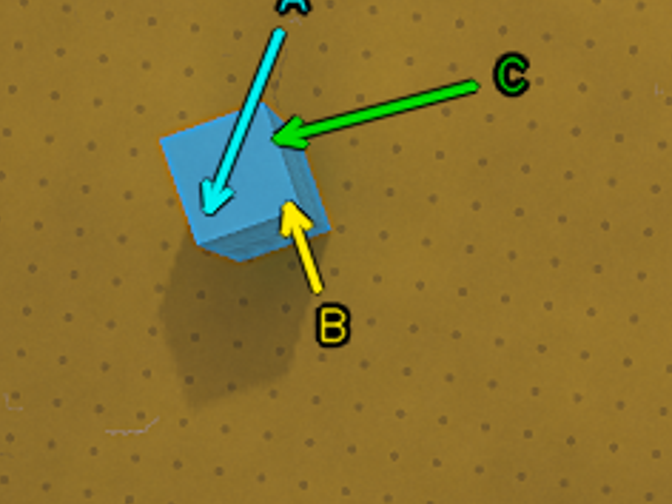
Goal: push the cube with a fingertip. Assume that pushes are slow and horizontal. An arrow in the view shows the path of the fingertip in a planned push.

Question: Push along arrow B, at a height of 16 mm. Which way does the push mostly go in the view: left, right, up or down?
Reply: up

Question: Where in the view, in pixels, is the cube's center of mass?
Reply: [251, 187]

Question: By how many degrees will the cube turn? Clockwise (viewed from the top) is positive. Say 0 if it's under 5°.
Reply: -29
